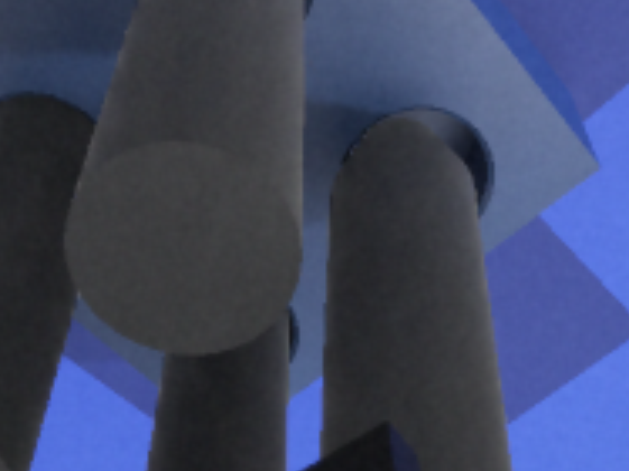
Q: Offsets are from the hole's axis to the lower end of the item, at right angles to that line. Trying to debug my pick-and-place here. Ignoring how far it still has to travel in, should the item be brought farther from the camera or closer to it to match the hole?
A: Farther

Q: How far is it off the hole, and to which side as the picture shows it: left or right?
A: 2.2 mm to the left

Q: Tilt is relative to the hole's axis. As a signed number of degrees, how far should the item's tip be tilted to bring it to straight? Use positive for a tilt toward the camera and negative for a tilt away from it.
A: -2°

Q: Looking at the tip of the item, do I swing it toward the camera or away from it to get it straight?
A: Away

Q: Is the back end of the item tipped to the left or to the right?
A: left

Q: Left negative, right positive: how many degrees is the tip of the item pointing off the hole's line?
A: 2°
